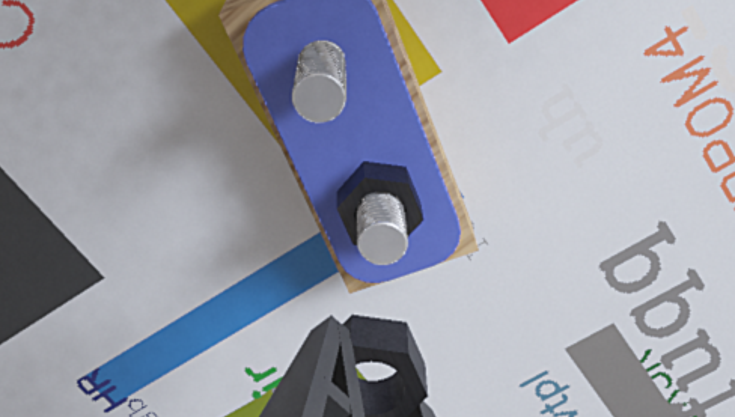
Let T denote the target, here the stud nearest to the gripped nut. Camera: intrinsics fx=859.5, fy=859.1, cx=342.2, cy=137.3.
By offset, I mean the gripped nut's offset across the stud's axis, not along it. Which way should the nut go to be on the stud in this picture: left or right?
right
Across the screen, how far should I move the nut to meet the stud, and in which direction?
3.4 mm to the right
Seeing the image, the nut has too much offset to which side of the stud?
The left
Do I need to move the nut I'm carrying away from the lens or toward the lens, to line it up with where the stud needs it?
I need to move it toward the lens.
